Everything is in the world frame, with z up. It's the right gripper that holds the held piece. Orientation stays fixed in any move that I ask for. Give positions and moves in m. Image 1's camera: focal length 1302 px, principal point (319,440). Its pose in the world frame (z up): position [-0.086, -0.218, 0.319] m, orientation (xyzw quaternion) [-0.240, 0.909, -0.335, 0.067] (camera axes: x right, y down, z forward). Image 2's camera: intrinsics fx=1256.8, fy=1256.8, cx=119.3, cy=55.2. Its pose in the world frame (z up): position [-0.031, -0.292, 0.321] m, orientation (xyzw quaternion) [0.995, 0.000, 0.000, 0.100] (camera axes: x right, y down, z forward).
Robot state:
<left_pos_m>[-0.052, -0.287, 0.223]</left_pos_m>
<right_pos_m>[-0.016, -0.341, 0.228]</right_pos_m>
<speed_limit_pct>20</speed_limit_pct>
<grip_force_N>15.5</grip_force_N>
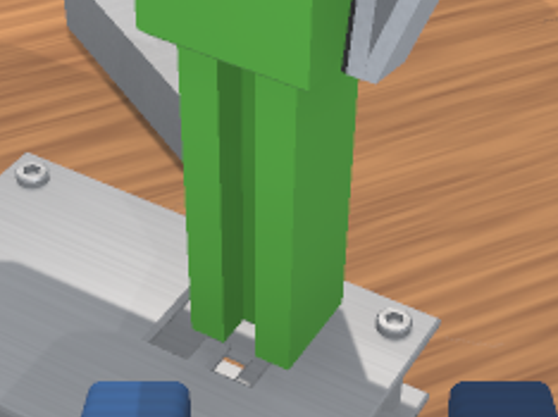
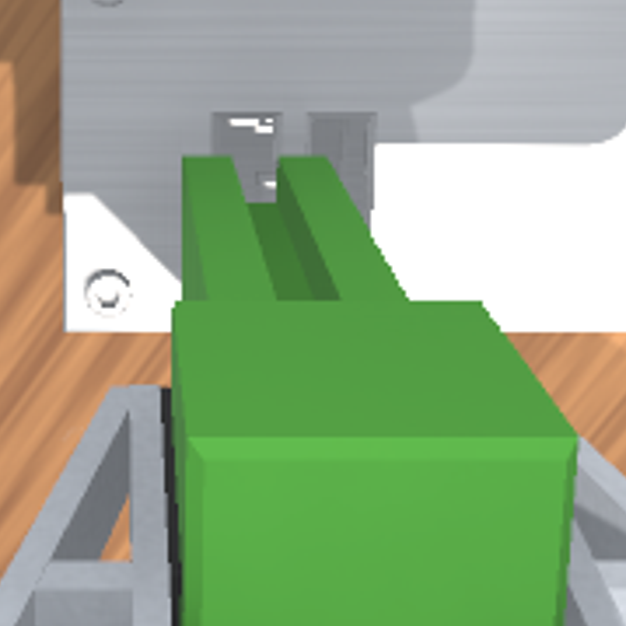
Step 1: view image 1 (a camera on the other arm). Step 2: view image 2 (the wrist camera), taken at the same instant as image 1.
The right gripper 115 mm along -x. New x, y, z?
[-0.131, -0.341, 0.228]
